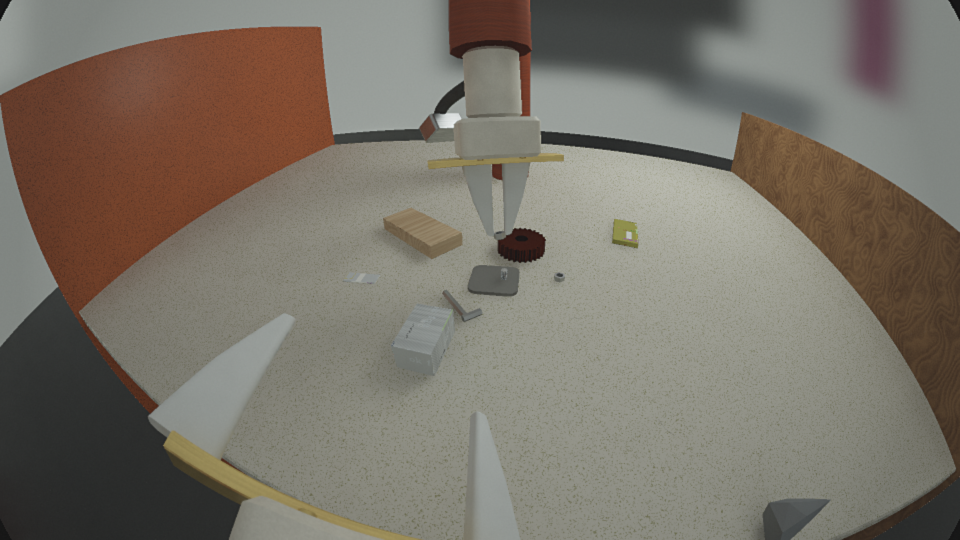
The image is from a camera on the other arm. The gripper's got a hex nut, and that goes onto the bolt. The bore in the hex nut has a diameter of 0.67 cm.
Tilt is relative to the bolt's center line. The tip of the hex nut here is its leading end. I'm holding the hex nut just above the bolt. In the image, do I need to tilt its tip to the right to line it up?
No
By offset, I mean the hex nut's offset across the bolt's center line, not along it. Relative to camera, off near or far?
Far
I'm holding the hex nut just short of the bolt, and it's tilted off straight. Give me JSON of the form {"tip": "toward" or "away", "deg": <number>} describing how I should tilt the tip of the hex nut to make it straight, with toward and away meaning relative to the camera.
{"tip": "away", "deg": 11}
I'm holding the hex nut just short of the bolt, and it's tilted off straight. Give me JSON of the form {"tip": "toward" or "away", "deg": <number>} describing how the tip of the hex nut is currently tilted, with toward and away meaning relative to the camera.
{"tip": "toward", "deg": 11}
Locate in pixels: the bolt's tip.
(504, 269)
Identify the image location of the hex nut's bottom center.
(500, 238)
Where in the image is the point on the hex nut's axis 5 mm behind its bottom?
(499, 232)
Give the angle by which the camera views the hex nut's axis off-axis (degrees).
73°
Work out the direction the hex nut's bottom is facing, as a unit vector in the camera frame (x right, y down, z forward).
[0.21, 0.91, 0.37]
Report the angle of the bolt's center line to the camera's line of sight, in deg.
56°
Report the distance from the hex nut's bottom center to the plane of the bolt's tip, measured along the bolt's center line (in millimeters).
32.5 mm
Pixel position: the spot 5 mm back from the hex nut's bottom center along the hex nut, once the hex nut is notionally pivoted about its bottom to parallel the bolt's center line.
(500, 233)
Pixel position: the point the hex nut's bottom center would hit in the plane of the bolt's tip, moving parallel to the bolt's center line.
(499, 268)
